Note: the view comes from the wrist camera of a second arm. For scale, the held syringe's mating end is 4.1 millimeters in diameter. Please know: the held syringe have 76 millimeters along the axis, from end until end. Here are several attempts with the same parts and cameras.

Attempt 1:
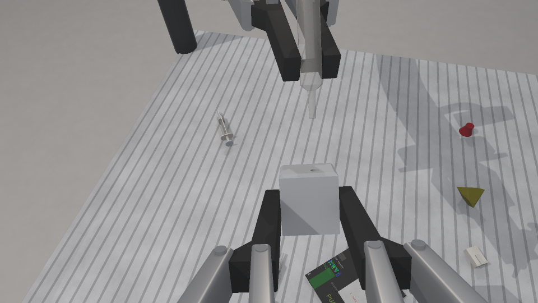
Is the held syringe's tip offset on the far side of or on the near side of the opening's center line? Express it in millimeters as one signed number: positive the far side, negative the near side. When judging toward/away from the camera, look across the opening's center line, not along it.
0.0
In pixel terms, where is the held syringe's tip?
[312, 118]
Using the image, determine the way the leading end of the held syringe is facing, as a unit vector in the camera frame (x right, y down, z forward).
[0.07, 0.98, 0.20]

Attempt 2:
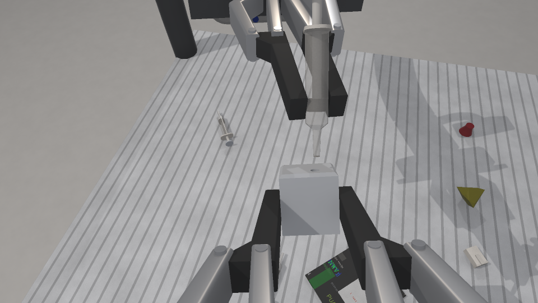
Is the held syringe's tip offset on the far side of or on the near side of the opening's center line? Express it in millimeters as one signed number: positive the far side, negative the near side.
-3.7
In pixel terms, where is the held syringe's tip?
[316, 156]
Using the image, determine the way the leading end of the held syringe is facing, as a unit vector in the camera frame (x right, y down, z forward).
[0.03, 0.98, 0.21]
